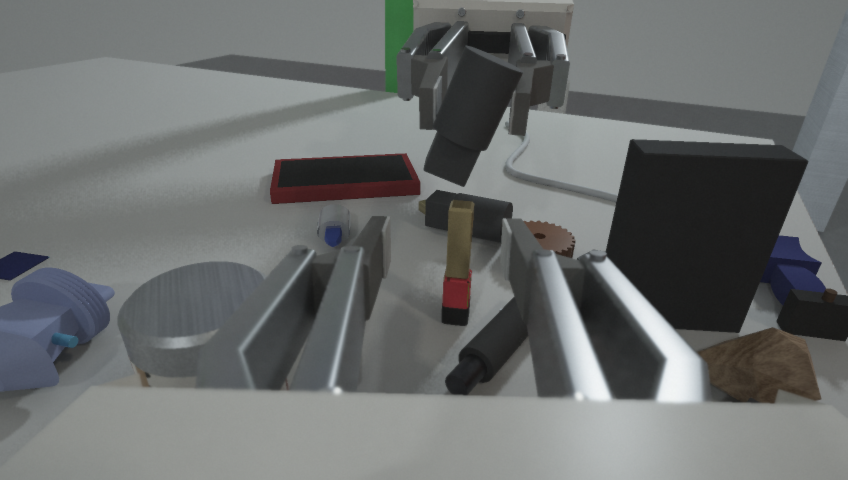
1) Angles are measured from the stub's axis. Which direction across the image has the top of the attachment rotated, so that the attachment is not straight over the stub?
Right

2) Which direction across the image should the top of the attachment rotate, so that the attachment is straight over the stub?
Left

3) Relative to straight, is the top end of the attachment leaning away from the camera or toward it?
It leans 3 degrees away from the camera.

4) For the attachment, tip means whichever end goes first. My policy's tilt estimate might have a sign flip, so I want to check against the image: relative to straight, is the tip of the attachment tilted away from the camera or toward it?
The tip is tilted toward the camera.

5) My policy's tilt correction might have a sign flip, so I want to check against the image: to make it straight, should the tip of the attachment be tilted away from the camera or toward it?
The tip should be tilted away from the camera.

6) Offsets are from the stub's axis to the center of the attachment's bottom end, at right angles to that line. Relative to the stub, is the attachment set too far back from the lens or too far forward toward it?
Too far back from the lens, 8 mm.

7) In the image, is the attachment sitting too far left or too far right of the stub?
Left

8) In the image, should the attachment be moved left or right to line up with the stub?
Right
